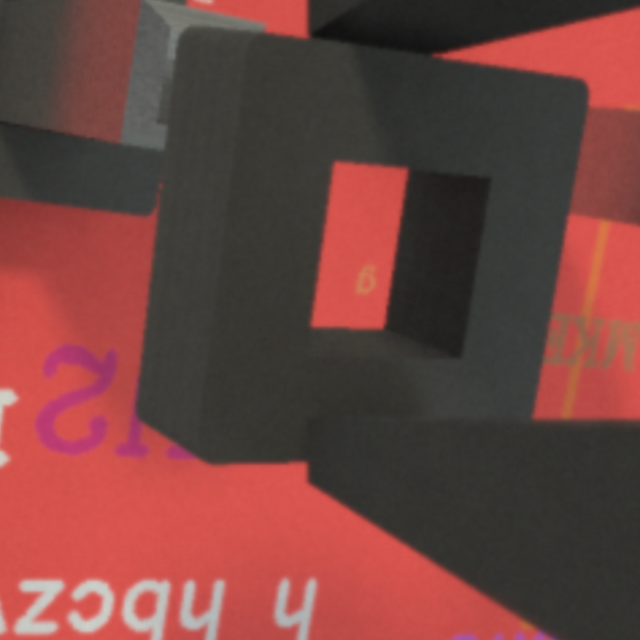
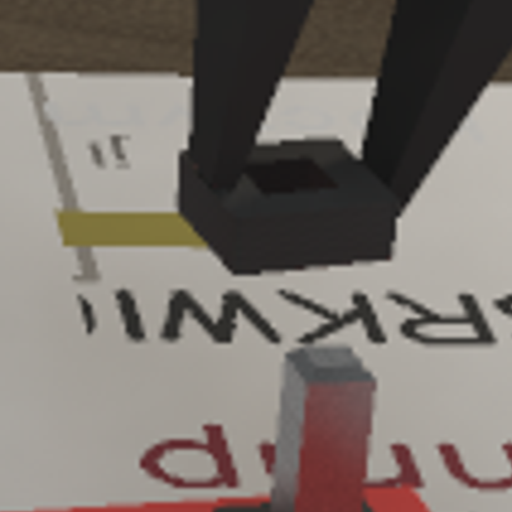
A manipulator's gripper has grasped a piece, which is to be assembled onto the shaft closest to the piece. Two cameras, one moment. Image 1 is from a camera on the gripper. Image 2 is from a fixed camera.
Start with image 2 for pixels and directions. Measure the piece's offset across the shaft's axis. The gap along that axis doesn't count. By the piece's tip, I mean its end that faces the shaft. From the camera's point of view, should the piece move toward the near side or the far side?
Toward the far side.
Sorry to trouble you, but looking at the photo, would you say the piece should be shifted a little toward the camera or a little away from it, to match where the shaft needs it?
away
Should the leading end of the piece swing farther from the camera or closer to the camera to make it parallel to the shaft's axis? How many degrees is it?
closer, 0.6 deg
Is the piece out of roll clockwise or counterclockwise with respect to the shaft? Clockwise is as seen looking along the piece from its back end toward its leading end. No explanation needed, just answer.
counterclockwise
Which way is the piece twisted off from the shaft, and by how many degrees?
Counterclockwise, 3.3°
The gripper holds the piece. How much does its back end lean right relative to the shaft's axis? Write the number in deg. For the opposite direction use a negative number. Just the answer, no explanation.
-1.9
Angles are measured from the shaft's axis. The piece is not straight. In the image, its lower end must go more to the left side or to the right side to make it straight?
left
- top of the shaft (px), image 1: [205, 83]
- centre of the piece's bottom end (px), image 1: [324, 240]
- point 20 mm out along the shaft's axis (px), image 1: [367, 98]
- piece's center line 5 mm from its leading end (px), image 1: [370, 255]
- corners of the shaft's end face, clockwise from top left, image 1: [171, 26], [254, 44], [239, 137], [156, 123]
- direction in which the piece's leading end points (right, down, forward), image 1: [-0.48, -0.26, 0.84]
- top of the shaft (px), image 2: [331, 355]
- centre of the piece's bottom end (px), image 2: [284, 234]
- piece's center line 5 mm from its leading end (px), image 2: [286, 198]
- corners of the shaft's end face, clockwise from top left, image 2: [301, 346], [346, 344], [362, 364], [316, 367]
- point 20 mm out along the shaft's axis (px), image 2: [346, 214]
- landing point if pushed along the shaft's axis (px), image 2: [272, 359]
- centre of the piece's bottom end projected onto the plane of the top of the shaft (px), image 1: [189, 206]
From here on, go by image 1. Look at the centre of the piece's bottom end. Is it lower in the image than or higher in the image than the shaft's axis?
lower
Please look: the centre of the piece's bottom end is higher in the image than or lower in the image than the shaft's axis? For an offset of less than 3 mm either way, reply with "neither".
lower
